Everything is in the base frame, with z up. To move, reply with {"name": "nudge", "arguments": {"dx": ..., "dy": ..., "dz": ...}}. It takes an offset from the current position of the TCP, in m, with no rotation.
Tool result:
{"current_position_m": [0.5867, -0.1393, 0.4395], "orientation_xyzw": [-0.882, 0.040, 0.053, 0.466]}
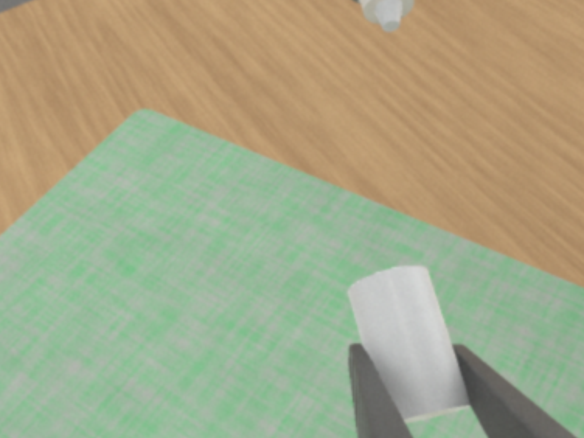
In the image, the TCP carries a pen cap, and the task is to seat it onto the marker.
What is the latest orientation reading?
[-0.882, 0.040, 0.053, 0.466]
